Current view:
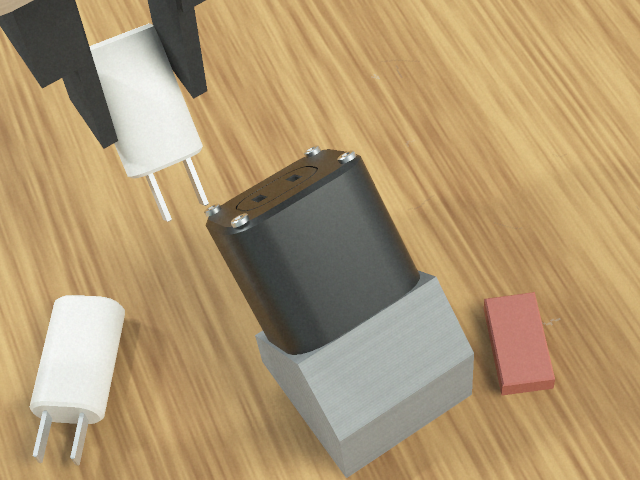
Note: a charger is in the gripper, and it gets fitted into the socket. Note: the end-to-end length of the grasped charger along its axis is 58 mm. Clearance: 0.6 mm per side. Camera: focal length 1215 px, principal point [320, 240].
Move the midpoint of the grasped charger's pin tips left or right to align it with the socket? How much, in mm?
28 mm right

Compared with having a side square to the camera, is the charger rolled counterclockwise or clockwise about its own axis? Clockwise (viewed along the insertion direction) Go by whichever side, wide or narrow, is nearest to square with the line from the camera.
Counterclockwise

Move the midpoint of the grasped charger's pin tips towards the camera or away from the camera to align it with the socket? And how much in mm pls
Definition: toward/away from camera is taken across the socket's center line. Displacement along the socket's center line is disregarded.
9 mm towards

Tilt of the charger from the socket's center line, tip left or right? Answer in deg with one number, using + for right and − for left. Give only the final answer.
-6

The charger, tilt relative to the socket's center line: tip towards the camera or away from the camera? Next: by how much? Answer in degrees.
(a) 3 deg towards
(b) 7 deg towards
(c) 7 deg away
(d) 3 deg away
a

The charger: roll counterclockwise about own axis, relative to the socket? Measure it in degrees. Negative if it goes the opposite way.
0

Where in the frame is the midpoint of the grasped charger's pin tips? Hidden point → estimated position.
[186, 212]

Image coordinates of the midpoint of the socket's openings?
[276, 188]

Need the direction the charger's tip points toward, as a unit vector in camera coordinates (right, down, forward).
[0.35, 0.91, 0.22]

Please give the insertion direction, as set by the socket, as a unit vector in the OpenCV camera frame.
[0.44, 0.85, 0.27]

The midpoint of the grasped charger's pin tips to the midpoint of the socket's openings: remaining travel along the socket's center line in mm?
5 mm

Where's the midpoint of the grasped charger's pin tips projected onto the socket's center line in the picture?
[269, 174]

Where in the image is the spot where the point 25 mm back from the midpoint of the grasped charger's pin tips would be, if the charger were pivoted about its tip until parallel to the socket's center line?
[147, 142]

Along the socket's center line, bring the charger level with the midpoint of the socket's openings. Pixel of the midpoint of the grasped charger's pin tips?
[193, 225]
